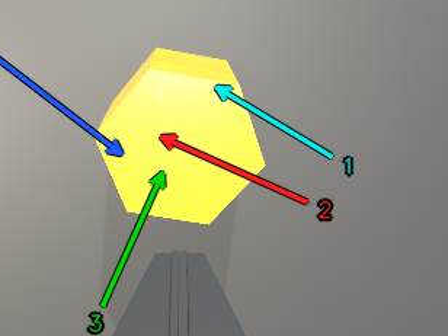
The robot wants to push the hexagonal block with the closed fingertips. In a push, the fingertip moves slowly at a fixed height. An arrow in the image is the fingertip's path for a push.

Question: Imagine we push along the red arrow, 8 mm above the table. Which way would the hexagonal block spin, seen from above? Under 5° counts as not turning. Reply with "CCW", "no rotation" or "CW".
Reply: CW
